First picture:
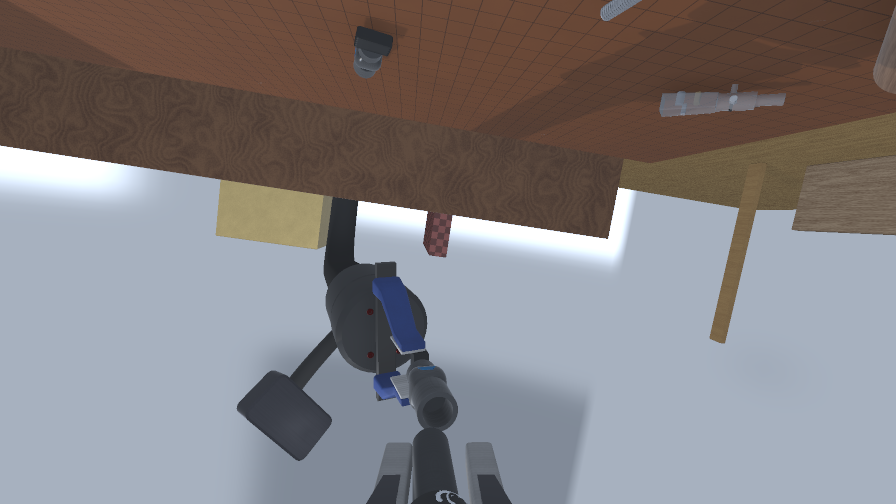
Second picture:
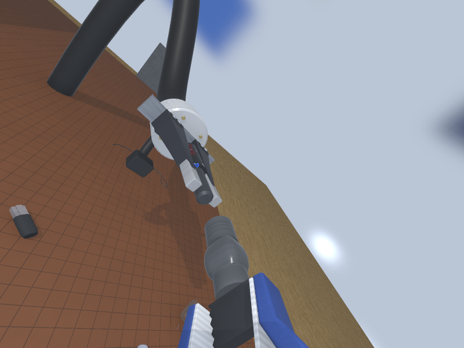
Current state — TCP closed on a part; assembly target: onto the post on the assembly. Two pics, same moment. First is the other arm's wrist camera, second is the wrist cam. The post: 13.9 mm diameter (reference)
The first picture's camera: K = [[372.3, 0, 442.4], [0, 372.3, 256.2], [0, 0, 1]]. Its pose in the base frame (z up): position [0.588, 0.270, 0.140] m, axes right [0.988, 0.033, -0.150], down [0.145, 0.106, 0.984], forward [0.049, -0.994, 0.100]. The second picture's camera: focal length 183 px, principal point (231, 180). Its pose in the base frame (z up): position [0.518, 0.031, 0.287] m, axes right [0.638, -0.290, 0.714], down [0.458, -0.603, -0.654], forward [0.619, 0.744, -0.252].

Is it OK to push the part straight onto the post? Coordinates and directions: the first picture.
Not yet. Tilt the part's back end 7 degrees to the right and 3 degrees away from the viewer, pivoting on its leading end. Move the part 4.8 mm to the left and 0.8 mm toward the viewer. Then slide it straight on.
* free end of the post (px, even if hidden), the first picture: (430, 442)
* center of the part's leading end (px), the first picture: (437, 412)
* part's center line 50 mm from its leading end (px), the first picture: (420, 372)
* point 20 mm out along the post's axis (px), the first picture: (428, 419)
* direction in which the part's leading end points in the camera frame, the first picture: [0.22, 0.06, -0.97]
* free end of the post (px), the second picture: (205, 199)
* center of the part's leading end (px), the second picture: (218, 226)
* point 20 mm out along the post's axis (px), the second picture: (211, 216)
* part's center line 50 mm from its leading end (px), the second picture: (236, 302)
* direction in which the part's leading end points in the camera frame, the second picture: [-0.22, -0.47, 0.86]
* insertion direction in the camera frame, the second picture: [-0.33, -0.52, 0.79]
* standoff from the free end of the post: 27.0 mm
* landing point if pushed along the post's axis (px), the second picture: (209, 202)
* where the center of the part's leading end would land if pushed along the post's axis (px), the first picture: (442, 442)
